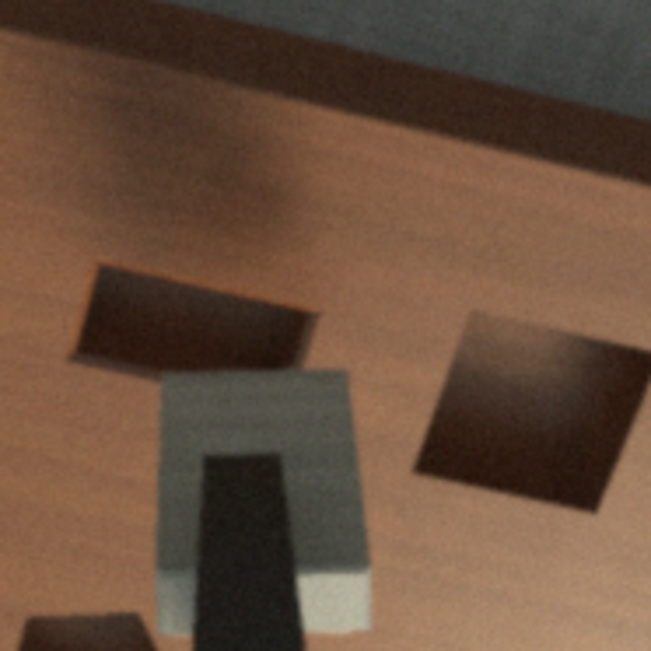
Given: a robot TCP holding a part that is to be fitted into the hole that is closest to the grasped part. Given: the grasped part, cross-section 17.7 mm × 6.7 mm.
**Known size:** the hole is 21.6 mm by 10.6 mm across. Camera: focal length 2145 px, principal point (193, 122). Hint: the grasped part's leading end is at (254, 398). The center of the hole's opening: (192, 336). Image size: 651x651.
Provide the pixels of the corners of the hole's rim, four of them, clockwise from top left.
(99, 266), (311, 315), (282, 403), (74, 356)
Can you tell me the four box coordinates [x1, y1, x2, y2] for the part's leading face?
[166, 370, 342, 425]
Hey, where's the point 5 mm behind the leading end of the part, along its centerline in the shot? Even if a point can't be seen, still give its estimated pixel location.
(256, 426)
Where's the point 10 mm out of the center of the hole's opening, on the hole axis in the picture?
(192, 389)
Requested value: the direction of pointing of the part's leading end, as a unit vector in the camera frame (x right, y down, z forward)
[0.00, -0.42, 0.91]
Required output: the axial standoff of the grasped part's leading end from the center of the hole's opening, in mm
9 mm
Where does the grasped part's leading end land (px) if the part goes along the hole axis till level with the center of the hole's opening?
(252, 350)
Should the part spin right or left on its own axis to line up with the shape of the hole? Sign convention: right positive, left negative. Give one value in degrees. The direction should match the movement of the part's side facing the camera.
17
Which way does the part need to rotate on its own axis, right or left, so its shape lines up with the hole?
Right
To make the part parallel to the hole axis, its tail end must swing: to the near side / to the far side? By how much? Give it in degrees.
0°
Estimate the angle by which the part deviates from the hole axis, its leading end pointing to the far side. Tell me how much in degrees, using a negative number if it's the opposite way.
0
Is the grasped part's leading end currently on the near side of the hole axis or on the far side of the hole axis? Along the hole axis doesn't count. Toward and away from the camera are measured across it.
Far side
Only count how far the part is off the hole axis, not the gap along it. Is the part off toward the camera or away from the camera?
away from the camera
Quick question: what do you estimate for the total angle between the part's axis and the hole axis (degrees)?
0°
